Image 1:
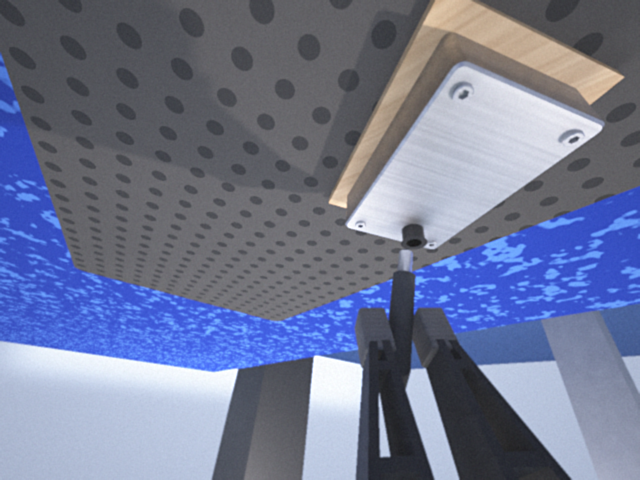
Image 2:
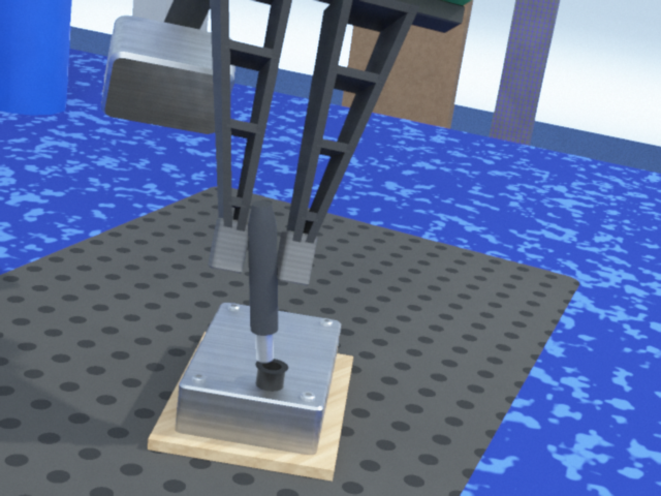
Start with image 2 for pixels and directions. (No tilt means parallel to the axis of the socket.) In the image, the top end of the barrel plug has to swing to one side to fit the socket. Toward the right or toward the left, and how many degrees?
Toward the right, 7°

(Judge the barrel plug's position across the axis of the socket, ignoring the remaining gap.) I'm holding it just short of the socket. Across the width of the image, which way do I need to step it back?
To the right.

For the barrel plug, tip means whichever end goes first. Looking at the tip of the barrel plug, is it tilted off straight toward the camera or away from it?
Away

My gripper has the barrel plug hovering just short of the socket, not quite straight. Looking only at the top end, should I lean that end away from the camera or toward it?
Away from the camera.

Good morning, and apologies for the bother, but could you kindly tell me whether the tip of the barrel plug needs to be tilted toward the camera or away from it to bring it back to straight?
Toward

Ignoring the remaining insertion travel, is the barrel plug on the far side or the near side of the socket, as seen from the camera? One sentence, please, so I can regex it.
It is on the near side.

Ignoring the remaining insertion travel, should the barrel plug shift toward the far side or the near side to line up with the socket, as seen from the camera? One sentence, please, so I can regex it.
It should shift toward the far side.
